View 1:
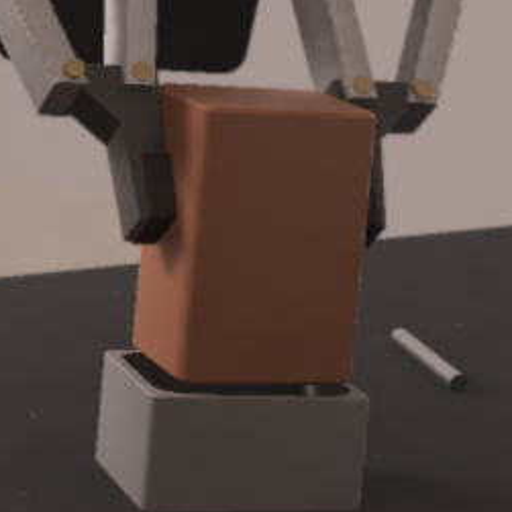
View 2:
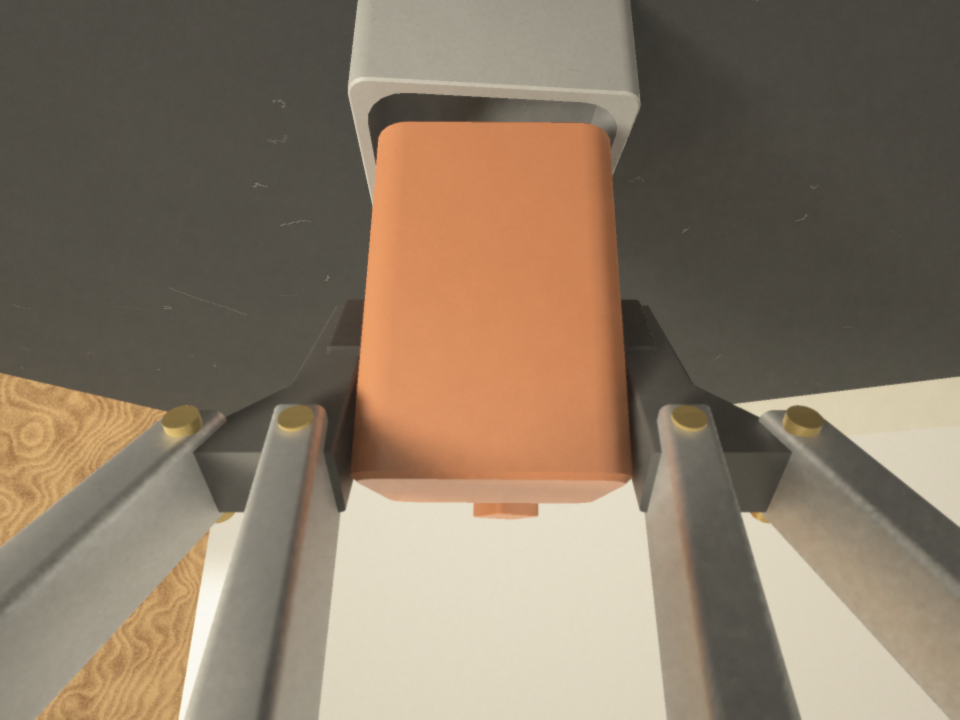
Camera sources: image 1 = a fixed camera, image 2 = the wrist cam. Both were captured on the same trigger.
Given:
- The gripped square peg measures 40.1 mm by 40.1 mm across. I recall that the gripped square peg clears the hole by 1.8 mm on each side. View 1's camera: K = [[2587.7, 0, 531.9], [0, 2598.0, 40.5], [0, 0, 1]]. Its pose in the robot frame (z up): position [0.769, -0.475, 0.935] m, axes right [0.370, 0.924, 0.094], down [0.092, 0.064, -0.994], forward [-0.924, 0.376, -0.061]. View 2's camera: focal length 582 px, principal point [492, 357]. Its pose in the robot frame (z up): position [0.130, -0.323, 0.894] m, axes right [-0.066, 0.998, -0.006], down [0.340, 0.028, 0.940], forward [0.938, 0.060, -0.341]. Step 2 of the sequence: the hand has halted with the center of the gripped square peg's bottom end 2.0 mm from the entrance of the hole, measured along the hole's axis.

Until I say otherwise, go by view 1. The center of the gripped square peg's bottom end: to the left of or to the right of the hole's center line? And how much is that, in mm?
right, 1 mm

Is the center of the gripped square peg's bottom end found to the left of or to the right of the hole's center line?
right

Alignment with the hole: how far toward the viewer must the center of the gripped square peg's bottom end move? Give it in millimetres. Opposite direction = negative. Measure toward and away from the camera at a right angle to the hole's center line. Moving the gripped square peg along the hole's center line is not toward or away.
0

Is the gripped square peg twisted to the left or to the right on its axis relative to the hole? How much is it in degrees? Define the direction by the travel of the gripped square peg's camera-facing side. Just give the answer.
right, 3.8°

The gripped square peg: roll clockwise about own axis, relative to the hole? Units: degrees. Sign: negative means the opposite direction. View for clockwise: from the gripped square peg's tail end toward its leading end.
-3.8

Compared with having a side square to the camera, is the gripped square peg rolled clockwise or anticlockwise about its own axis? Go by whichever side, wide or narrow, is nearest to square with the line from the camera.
anticlockwise

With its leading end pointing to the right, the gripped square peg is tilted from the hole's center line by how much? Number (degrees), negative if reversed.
-0.3

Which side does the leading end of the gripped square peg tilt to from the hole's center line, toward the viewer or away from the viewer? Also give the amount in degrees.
away, 1.3°

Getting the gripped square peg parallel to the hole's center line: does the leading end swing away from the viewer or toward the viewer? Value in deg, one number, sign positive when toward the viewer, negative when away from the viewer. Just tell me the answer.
1.3
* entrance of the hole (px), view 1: [234, 373]
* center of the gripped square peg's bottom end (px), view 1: [240, 364]
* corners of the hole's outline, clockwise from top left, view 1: [114, 351], [301, 355], [360, 396], [161, 394]
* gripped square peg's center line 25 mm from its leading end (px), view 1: [250, 251]
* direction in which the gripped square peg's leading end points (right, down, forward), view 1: [-0.10, 0.99, 0.08]
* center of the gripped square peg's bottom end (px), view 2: [493, 189]
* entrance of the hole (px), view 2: [488, 180]
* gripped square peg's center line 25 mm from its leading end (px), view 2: [493, 305]
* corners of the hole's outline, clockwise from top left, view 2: [361, 90], [627, 104], [575, 242], [389, 235]
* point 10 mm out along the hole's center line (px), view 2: [488, 224]
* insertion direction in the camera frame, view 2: [0.01, -0.94, 0.34]
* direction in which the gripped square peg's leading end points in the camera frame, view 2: [0.01, -0.95, 0.32]
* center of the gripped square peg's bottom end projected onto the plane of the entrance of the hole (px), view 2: [494, 181]
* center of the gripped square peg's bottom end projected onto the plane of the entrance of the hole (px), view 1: [239, 373]

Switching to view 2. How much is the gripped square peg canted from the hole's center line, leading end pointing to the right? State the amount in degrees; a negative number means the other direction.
0.1
